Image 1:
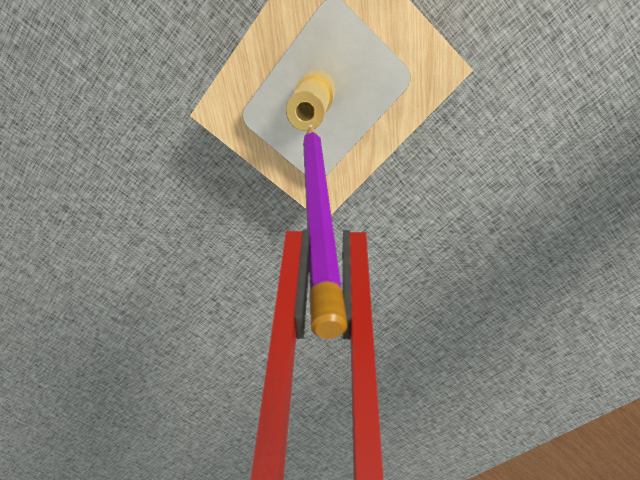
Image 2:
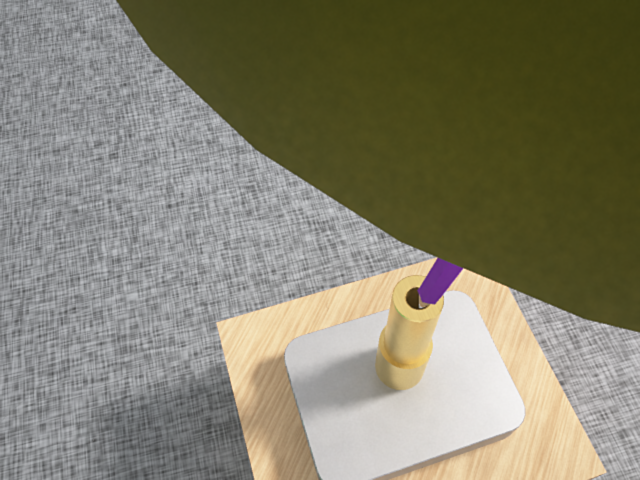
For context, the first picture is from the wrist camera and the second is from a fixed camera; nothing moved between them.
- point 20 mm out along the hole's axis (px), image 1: (300, 120)
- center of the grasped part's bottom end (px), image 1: (310, 125)
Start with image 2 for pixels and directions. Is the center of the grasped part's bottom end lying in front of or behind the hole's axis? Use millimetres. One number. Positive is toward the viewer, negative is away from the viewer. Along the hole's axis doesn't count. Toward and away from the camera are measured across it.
+5.8
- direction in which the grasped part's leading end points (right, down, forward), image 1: [-0.08, -0.59, 0.80]
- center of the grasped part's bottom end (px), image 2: (420, 306)
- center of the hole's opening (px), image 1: (305, 111)
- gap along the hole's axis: 5.2 mm
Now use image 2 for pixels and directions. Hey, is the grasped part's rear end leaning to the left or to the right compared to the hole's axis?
right
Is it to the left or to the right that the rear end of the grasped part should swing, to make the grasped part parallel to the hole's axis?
left
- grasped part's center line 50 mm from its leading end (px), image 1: (314, 174)
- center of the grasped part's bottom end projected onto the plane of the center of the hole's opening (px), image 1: (311, 123)
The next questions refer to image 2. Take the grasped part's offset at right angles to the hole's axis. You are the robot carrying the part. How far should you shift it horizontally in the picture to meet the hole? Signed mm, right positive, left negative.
-1.6 mm
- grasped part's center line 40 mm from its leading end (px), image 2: (444, 272)
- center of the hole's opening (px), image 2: (418, 297)
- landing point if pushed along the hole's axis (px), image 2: (418, 313)
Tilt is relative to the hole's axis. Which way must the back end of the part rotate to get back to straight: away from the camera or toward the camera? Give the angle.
Away from the camera, 9°
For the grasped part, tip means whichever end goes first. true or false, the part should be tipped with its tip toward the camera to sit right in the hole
true
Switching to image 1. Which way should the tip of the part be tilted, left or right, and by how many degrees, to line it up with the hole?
Right, 7 degrees
